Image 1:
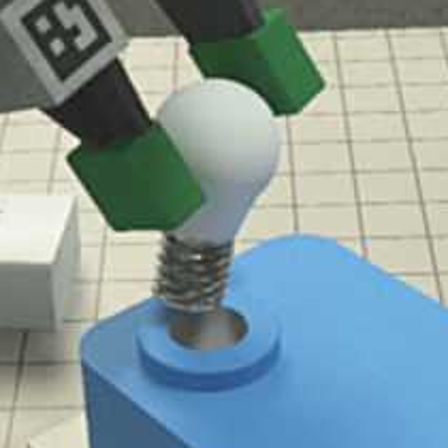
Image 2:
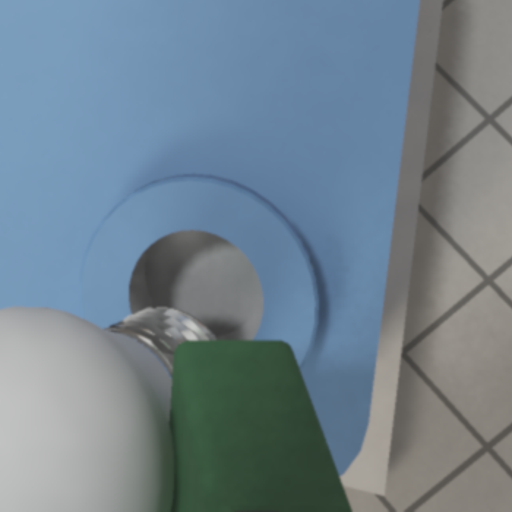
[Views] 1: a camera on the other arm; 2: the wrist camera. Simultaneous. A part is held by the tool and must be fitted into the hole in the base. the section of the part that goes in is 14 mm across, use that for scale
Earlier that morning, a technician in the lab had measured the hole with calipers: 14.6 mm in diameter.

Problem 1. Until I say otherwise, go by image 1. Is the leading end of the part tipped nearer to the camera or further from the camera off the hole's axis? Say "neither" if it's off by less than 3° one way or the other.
Nearer
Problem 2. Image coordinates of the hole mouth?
(208, 327)
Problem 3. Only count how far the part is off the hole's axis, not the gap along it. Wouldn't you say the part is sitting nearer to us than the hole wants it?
No
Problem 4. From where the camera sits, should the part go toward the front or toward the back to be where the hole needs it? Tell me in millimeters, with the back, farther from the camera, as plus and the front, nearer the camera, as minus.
-7 mm
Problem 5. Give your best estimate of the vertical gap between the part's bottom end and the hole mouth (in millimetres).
2 mm
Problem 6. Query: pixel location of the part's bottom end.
(186, 297)
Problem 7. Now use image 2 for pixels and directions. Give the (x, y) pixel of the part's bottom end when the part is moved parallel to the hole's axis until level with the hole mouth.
(174, 366)
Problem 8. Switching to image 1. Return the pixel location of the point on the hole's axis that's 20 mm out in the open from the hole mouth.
(204, 234)
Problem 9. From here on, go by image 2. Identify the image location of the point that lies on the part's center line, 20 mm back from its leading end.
(82, 426)
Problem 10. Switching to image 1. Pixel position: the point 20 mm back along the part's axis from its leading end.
(204, 195)
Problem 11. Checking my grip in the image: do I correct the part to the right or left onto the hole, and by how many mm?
Right, 4 mm
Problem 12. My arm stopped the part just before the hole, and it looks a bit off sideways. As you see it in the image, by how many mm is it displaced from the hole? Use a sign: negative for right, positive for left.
+4 mm
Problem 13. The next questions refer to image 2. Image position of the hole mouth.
(194, 298)
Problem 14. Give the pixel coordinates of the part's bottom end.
(172, 371)
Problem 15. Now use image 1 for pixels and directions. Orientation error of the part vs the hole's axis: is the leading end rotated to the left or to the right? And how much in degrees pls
Left, 12°
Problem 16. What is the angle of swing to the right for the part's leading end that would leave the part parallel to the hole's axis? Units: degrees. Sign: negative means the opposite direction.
12
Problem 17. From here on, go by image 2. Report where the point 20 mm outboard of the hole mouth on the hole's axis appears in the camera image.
(176, 342)
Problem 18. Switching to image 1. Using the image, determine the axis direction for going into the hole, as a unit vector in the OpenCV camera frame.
[0.06, 0.82, 0.57]
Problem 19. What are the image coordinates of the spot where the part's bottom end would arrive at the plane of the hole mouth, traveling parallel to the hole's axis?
(186, 306)
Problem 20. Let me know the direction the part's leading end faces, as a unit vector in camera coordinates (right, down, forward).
[-0.15, 0.92, 0.38]
